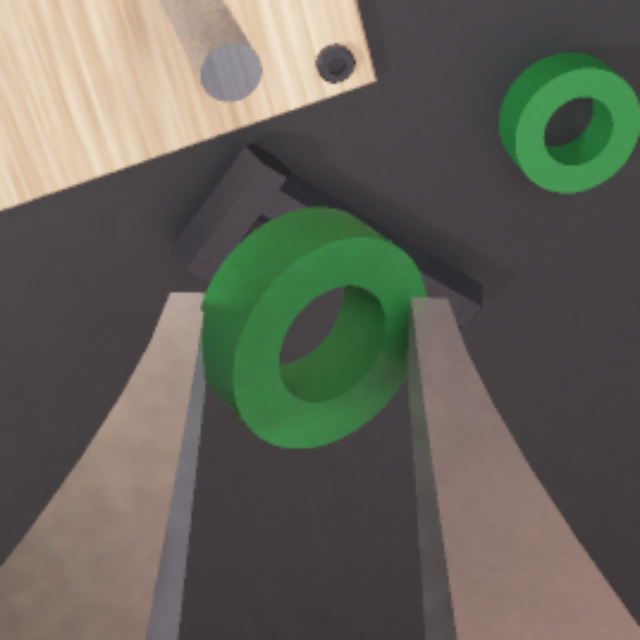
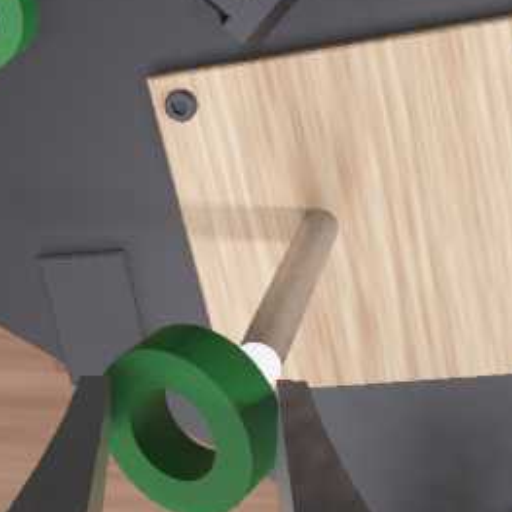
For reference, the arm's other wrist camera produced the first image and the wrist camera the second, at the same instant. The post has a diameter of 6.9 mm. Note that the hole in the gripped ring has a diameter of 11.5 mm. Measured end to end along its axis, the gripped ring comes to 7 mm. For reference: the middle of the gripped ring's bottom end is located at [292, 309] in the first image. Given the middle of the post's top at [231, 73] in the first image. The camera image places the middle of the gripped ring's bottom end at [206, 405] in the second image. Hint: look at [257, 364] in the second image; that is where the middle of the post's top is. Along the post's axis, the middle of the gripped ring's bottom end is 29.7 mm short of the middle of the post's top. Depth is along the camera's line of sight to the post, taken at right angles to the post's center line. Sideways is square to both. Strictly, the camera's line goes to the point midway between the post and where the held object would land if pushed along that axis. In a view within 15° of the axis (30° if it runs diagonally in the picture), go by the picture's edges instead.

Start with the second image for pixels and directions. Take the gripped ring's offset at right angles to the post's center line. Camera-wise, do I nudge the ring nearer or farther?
farther
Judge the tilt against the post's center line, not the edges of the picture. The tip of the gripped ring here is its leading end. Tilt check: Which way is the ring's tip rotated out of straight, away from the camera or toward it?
The tip is rotated 7° toward the camera.
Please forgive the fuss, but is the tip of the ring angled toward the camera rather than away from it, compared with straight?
Yes
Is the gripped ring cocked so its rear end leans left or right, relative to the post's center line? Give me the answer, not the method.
left
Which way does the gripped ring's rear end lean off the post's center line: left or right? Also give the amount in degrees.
left, 16°
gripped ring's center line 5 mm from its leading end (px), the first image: [321, 333]
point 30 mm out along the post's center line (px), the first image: [300, 197]
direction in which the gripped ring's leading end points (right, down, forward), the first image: [-0.54, -0.31, 0.78]
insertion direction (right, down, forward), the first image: [-0.26, -0.36, 0.90]
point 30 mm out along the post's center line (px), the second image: [199, 490]
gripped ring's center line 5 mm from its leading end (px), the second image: [182, 426]
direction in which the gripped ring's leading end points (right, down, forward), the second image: [0.55, -0.33, 0.77]
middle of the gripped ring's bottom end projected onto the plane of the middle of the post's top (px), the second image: [263, 290]
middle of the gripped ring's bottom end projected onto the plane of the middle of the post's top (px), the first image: [227, 172]
